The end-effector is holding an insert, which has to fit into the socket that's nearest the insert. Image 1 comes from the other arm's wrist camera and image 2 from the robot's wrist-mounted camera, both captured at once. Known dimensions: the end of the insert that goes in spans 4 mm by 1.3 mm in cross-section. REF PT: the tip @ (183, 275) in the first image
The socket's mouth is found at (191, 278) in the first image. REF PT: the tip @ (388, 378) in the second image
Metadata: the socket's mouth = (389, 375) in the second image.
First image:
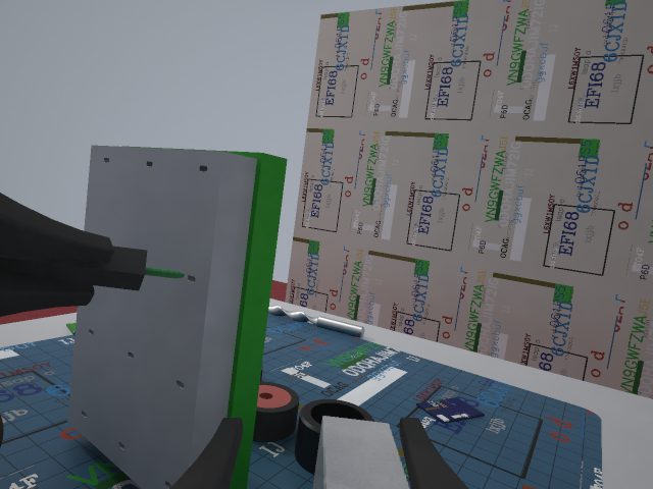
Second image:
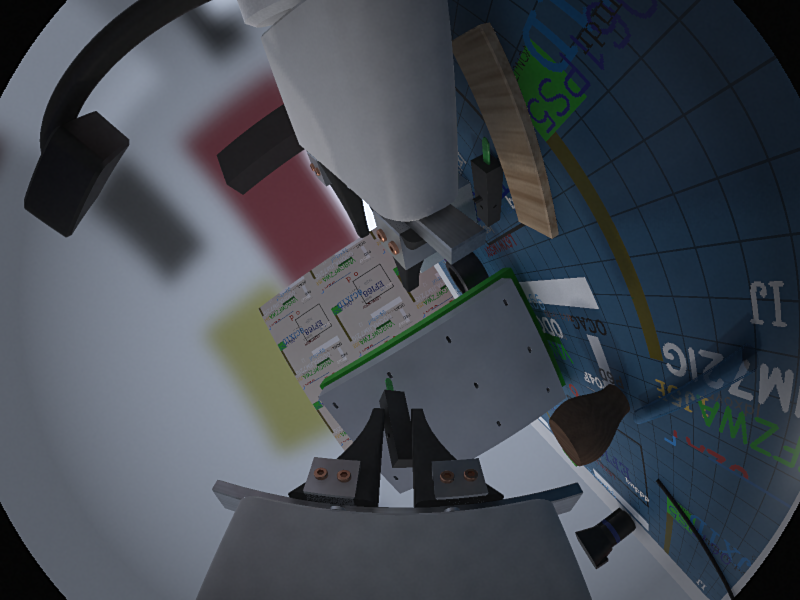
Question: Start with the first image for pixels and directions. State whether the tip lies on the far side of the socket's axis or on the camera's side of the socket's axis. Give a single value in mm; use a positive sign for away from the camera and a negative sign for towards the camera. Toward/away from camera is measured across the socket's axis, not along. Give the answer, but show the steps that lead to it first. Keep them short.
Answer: The first image: tip at (183, 275), socket at (191, 278)
The second image: tip at (388, 378), socket at (389, 375)
Let g be the gap along the axis, d the offset away from the first image's camera, and s the offset downward in the first image
s ≈ -1.2 mm
In the first image it looks 2.3 mm out along the axis: 0.81 g + 0.59 d = 2.3
In the second image it looks -0.9 mm across the axis (right is positive): 0.77 d + 0.63 s = -0.9
Solving: g = 3.0 mm, d = -0.2 mm
Answer: -0.2
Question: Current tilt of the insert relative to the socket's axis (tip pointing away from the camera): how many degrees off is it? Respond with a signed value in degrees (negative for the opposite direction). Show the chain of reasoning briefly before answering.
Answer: If it were straight, the insert would be seen about 55° from end-on
It's seen about 80° from end-on
Its rear end leans 80 - 55 = 25° away from the camera, so its tip points towards the camera
Answer: -25
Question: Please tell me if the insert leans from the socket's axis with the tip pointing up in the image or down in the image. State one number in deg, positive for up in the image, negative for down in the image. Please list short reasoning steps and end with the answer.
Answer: Tip at (183, 275)
30 mm back along its center line: (86, 263)
If it were straight, that would be at (95, 281)
The difference has a component of 18.9 px up in the image
At about 3.3 px/mm, that's 18.9 / 3.3 = 5.7 mm
Its rear end leans asin(5.7 / 30) = 11° that way, so its tip points down in the image
Answer: -11
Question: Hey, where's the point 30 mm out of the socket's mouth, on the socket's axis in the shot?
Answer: (105, 284)
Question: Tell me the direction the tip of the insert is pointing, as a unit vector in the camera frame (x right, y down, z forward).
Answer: [0.87, 0.16, 0.46]
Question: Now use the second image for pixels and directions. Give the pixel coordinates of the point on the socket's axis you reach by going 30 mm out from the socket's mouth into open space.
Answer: (388, 398)
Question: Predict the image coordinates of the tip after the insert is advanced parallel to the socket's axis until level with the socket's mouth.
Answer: (388, 376)
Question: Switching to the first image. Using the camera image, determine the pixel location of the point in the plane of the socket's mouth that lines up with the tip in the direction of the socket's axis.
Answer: (191, 275)
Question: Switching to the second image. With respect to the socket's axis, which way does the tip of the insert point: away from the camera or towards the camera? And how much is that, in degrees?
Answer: Towards, 24°
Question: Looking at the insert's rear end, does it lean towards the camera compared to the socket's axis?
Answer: No
